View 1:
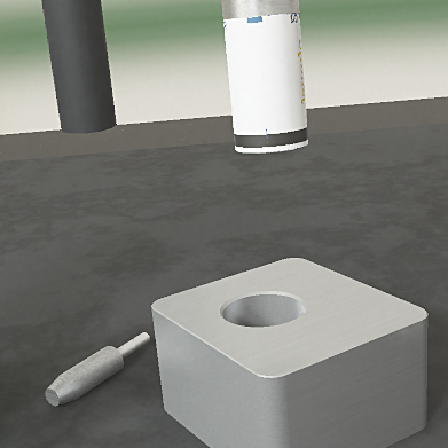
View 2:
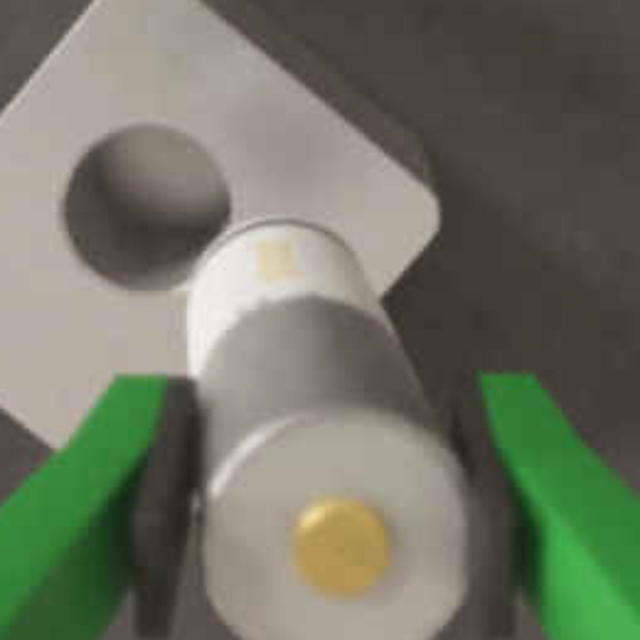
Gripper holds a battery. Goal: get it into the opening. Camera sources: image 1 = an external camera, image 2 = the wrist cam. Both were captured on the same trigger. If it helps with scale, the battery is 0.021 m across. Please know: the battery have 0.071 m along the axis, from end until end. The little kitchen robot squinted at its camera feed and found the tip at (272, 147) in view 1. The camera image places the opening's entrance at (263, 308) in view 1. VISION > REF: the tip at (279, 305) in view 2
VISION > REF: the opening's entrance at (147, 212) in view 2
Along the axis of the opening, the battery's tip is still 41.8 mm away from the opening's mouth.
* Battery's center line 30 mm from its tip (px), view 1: (263, 39)
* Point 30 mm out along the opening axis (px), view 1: (255, 207)
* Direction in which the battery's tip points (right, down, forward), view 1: [0.09, 0.96, 0.28]
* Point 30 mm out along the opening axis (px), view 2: (122, 273)
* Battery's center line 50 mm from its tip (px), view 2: (317, 453)
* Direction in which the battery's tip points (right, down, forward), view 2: [-0.09, -0.13, 0.99]
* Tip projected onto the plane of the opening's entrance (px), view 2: (287, 214)
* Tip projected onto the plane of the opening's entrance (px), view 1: (280, 282)

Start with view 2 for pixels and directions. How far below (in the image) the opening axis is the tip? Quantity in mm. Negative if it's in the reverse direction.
0.4

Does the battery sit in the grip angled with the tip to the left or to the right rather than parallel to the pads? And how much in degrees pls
Left, 5.3°

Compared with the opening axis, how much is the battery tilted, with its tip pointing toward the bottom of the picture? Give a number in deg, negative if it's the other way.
2.5

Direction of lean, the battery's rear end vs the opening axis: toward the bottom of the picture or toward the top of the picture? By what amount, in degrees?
Up, 2.5°

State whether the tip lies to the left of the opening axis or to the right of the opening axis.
Right

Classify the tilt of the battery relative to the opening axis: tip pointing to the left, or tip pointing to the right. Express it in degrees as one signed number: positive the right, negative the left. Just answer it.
-5.3

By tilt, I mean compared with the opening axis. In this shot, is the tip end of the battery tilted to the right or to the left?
It's tilted to the left.

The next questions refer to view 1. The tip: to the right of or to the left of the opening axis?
Right

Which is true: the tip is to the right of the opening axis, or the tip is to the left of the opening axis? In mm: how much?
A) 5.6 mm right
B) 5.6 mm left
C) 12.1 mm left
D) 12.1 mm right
A
